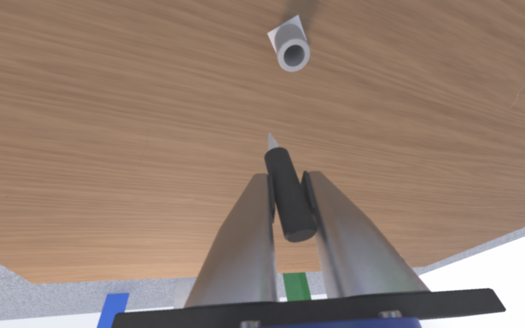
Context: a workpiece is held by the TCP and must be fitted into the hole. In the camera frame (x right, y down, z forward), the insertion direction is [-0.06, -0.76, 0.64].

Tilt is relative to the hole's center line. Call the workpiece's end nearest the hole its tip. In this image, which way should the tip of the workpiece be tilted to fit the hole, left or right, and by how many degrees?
Right, 7 degrees

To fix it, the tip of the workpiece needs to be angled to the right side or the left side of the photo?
It needs to be angled to the right side.

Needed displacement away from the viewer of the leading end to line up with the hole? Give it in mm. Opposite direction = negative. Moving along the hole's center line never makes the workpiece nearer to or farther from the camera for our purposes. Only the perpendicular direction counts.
-32.2

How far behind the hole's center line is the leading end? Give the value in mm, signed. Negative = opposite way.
32.2

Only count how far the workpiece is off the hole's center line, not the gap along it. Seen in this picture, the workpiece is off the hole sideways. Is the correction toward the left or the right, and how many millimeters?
Toward the right, 20.4 mm

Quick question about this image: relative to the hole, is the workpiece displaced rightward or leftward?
It's displaced leftward.

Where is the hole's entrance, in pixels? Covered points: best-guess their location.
(294, 56)

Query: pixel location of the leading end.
(269, 133)

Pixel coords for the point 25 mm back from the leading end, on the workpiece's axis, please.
(279, 166)

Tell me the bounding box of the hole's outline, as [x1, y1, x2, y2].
[283, 44, 304, 66]

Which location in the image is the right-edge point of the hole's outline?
(304, 53)

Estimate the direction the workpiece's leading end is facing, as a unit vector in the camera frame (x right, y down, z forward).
[-0.18, -0.73, 0.66]

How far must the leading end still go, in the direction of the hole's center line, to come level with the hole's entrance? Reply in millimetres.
14.6 mm

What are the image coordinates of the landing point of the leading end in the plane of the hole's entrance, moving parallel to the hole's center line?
(267, 117)

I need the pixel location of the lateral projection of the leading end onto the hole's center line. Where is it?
(299, 70)

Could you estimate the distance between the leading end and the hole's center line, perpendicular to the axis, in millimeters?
38.1
